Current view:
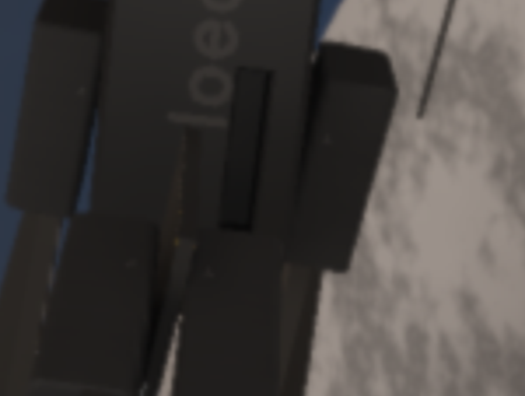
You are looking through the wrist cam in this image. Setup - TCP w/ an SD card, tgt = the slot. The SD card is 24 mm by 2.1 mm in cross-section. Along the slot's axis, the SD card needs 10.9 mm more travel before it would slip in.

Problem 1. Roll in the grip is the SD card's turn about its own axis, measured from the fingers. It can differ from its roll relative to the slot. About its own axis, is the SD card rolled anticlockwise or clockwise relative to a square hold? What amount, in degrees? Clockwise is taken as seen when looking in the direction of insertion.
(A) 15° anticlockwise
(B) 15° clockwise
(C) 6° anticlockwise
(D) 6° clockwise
D
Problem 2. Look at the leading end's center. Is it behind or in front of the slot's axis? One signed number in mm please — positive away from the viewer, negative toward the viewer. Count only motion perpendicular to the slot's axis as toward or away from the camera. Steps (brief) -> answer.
Leading end at (174, 207), slot at (244, 163)
Gap along the axis ≈ 10.9 mm
Pushed straight in, it lands at (176, 184)
Its miss has a component of 22.2 px away from the viewer
Scale that way ≈ 6.79 px/mm
Offset = 22.2 / 6.79 = 3.3 mm
Answer: +3.3
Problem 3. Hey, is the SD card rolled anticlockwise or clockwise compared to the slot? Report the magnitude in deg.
clockwise, 6°
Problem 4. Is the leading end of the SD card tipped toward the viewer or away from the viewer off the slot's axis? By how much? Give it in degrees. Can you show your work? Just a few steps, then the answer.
Leading end at (174, 207)
30 mm back along its center line: (166, 322)
If it were straight, that would be at (167, 286)
The difference has a component of 36.6 px away from the viewer
At about 8.19 px/mm, that's 36.6 / 8.19 = 4.5 mm
Its tail end leans asin(4.5 / 30) = 9° that way, so its leading end points toward the viewer
Answer: toward, 9°
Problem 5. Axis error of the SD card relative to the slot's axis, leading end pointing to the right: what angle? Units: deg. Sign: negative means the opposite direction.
0
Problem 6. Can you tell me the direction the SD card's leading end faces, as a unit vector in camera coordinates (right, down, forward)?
[0.10, -0.38, 0.92]
